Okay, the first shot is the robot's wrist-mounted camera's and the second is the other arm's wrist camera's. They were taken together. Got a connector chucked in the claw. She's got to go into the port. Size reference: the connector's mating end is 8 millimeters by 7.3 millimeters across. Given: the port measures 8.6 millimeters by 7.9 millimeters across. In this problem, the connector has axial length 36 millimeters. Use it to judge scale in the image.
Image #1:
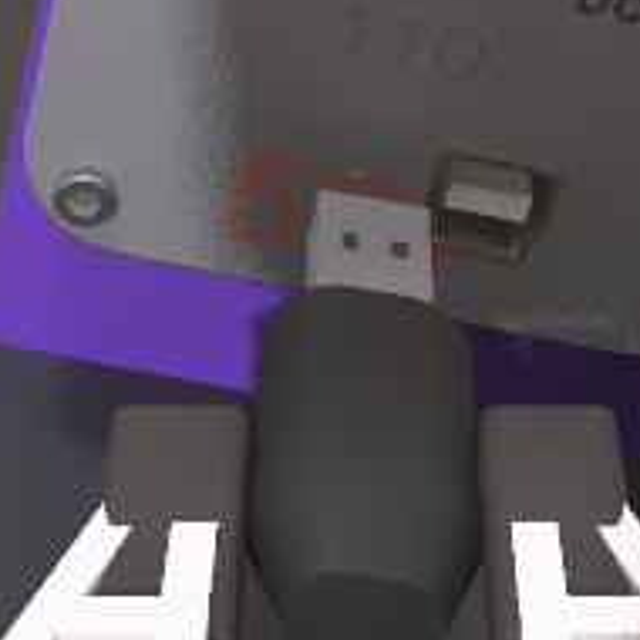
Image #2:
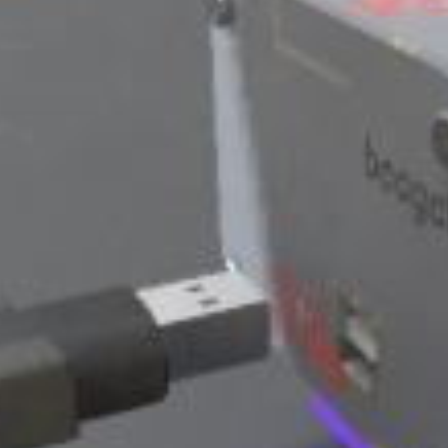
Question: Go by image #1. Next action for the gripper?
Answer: Move the connector 9.3 mm to the right and 2.7 mm further from the camera. Then push it straight in.
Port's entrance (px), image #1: (488, 209)
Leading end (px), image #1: (364, 237)
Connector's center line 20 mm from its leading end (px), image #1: (364, 429)
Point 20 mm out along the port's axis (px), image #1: (504, 388)
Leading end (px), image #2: (255, 315)
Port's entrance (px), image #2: (355, 342)
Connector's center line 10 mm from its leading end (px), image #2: (164, 337)
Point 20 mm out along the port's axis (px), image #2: (164, 390)
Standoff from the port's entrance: 6.4 mm
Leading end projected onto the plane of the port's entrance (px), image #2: (312, 302)
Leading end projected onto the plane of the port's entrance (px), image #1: (364, 185)
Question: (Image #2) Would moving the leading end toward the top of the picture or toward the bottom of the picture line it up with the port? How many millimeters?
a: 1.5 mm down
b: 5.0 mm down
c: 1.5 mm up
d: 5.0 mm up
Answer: b
